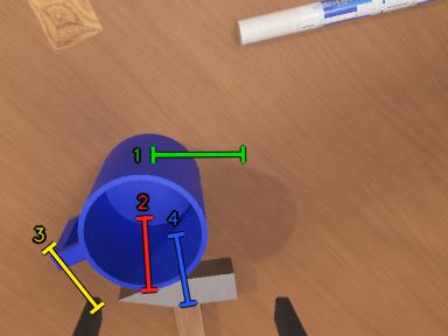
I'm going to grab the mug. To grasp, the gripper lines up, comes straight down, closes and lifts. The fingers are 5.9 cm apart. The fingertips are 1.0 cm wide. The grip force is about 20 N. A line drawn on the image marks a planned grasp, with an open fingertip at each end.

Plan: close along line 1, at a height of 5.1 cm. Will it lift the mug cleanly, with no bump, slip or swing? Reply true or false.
false
